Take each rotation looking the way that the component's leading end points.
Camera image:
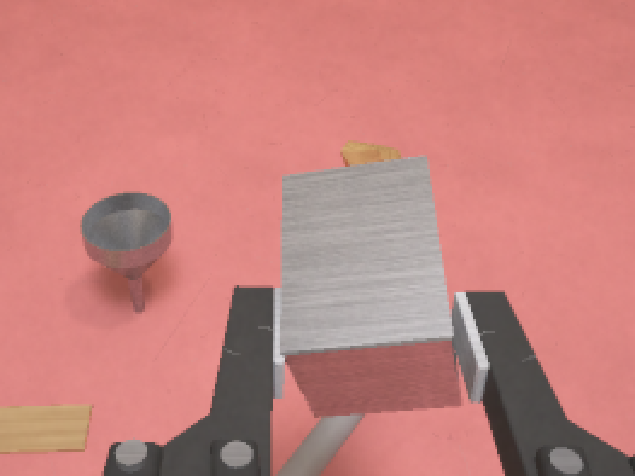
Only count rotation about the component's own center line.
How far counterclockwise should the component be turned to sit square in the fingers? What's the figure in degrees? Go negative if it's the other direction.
-15

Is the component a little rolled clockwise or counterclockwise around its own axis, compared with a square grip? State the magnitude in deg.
counterclockwise, 15 deg
